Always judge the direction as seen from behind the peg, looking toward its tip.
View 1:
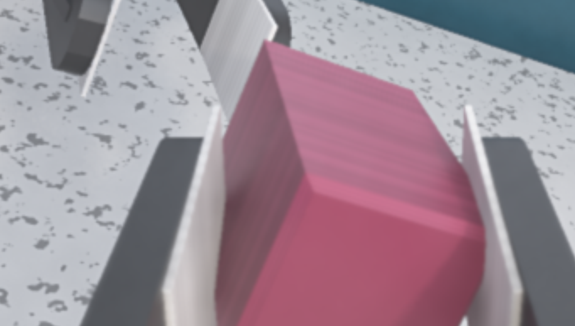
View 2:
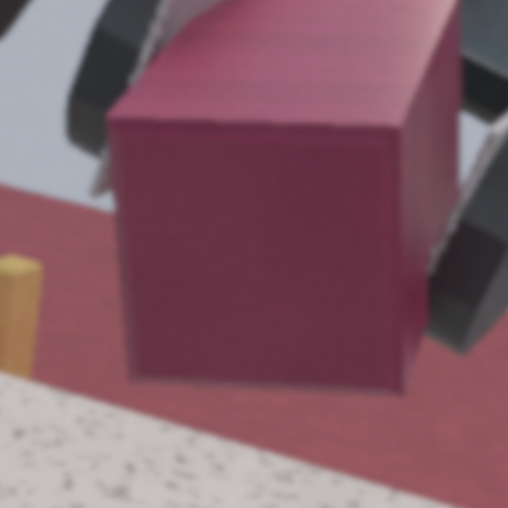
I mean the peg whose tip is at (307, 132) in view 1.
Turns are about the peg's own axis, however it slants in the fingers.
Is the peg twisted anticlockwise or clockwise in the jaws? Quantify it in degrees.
Clockwise, 23°

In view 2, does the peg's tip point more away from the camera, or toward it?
Toward

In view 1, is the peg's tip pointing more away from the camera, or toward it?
Away

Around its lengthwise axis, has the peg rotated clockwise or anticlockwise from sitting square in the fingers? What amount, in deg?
Clockwise, 23°
